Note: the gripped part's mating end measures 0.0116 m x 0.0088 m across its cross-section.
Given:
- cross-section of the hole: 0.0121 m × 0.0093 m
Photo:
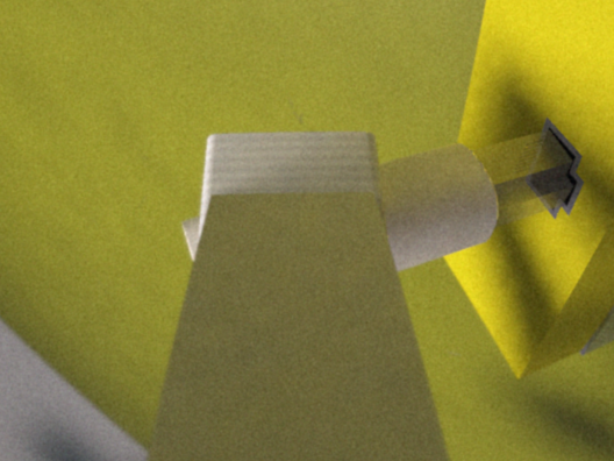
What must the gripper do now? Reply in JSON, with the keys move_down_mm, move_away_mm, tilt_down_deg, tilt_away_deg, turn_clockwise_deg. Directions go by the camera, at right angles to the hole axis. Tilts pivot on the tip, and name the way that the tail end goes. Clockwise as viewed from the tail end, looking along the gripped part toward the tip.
{"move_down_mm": 0.1, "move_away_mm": -0.1, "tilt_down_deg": -1, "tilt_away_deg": -1, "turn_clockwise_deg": -7}
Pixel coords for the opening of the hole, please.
(551, 169)
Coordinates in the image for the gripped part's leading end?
(549, 169)
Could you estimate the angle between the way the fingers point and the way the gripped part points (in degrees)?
71°
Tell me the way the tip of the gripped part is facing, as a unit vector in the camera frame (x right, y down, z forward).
[0.93, -0.30, 0.19]
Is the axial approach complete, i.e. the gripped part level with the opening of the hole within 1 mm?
yes
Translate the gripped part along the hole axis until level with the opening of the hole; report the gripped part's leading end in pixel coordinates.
(551, 168)
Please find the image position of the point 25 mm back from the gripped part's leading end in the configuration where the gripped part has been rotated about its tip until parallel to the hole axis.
(412, 208)
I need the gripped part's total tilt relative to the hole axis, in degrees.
1°
